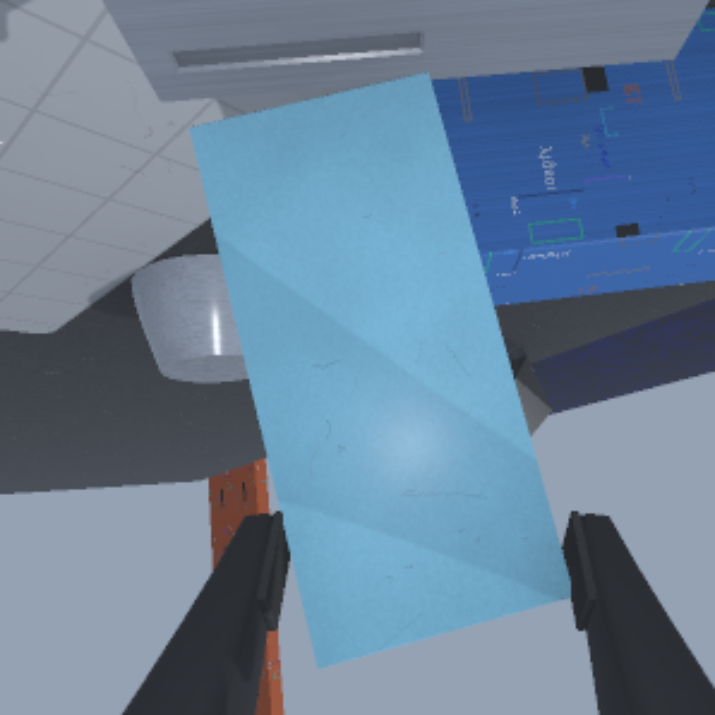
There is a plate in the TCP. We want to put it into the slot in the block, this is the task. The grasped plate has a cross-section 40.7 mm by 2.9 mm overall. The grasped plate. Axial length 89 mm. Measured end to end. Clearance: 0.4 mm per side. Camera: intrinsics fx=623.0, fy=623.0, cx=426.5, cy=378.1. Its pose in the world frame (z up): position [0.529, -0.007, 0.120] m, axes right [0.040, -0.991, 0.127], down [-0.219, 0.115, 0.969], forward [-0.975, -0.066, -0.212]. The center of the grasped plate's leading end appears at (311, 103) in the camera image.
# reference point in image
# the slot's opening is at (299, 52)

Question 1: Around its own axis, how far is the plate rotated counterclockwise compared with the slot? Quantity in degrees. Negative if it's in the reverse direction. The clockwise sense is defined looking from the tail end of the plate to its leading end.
2
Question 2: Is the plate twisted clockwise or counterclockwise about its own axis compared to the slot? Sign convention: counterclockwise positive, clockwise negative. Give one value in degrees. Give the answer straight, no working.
2
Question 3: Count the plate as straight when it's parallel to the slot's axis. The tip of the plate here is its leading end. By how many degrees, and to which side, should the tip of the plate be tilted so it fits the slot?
8° to the right
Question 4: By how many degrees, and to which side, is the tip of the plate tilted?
8° to the left
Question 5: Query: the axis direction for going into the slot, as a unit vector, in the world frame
[0.00, 0.00, -1.00]
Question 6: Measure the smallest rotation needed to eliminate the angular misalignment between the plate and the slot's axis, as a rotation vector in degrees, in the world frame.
[-8, 6, 0]
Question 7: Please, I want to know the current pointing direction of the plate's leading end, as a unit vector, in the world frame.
[0.11, 0.14, -0.98]
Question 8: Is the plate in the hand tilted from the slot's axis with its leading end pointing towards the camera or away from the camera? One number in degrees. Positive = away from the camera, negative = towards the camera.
-6
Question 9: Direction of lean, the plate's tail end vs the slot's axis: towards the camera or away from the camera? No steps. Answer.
away
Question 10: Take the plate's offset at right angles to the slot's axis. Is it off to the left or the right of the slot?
right
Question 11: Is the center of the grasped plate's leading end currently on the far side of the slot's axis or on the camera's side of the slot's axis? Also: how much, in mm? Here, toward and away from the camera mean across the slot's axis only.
far side, 0.5 mm
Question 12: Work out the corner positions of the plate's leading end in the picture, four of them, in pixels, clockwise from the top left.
(188, 126), (428, 71), (427, 80), (194, 135)
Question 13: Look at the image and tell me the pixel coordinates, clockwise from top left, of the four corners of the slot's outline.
(171, 54), (421, 34), (420, 50), (179, 70)
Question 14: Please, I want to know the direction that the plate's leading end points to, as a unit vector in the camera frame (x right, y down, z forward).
[-0.26, -0.96, 0.09]
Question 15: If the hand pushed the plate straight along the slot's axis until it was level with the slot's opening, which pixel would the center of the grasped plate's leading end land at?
(306, 54)
